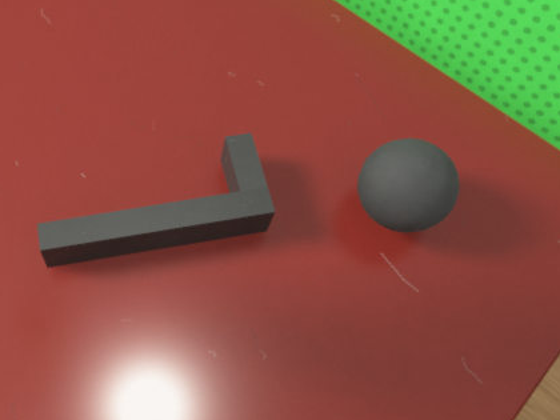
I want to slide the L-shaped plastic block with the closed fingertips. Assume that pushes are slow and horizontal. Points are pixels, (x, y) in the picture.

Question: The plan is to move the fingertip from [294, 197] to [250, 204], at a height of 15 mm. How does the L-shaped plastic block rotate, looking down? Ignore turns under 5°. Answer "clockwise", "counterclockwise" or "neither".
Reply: neither
